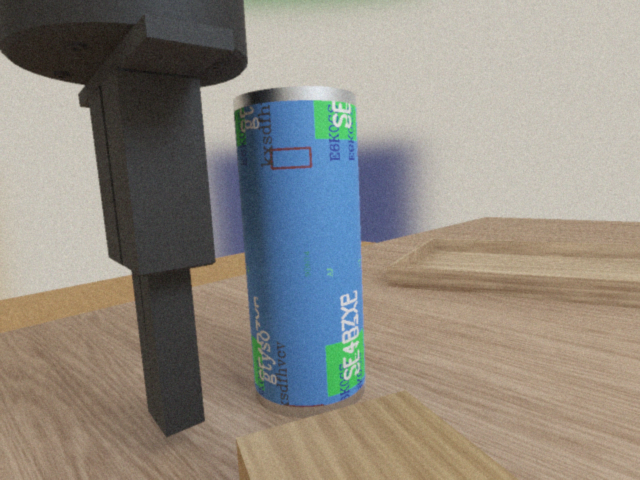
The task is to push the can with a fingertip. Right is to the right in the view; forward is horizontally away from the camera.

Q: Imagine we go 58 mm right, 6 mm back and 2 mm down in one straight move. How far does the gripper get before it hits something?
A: About 34 mm
